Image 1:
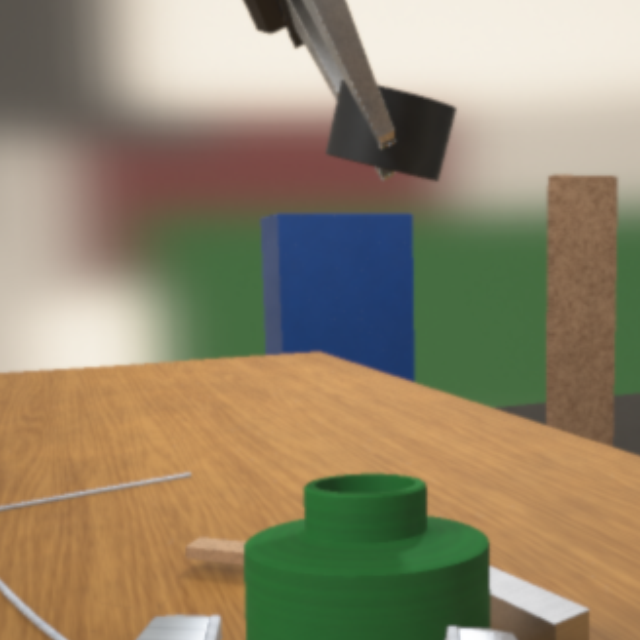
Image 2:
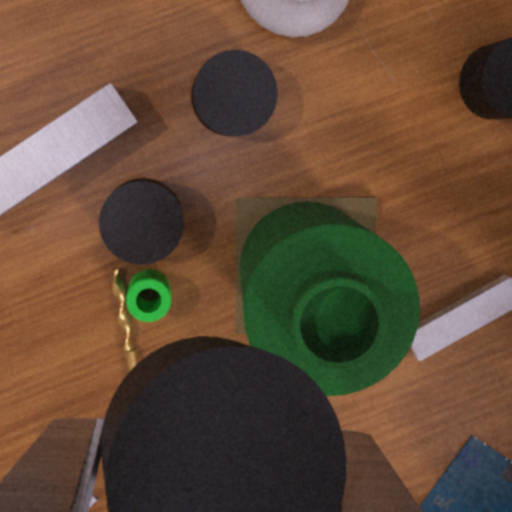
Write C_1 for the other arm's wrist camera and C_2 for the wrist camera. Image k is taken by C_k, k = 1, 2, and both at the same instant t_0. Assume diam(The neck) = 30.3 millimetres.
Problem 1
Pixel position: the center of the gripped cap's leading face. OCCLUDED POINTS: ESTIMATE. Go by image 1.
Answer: (382, 167)
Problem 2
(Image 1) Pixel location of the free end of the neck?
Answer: (365, 483)
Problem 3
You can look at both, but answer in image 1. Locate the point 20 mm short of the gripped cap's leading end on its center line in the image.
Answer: (398, 98)
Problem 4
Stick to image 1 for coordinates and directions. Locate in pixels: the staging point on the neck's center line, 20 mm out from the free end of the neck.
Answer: (363, 402)
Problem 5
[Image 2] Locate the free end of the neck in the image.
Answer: (339, 324)
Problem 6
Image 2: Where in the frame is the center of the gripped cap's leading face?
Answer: (202, 437)
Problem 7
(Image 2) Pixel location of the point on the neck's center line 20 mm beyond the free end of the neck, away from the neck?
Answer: (352, 346)
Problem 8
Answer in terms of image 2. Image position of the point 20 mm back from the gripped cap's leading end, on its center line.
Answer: (230, 470)
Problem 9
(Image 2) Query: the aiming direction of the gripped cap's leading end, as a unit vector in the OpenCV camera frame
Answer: [-0.25, 0.11, 0.96]
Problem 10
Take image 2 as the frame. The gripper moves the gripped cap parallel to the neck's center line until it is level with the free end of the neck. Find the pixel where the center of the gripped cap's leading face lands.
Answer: (214, 301)
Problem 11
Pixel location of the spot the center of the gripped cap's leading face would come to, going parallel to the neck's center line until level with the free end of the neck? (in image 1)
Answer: (388, 459)
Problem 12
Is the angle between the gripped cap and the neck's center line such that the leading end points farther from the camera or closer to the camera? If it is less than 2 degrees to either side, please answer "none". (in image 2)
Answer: Farther
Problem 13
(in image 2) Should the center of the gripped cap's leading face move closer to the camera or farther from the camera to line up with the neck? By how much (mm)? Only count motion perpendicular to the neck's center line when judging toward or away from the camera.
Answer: Farther, 18 mm
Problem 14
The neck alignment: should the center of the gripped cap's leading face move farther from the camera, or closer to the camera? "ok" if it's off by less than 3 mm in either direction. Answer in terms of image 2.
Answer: Farther
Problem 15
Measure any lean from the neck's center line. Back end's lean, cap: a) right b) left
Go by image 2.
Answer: a
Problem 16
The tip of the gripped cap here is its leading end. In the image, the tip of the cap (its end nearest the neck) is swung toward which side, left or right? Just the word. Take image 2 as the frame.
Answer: left
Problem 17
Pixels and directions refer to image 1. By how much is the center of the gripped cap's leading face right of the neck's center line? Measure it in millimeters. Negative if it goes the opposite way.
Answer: 6
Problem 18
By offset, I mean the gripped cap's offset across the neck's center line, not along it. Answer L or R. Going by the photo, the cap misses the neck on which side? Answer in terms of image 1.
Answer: R
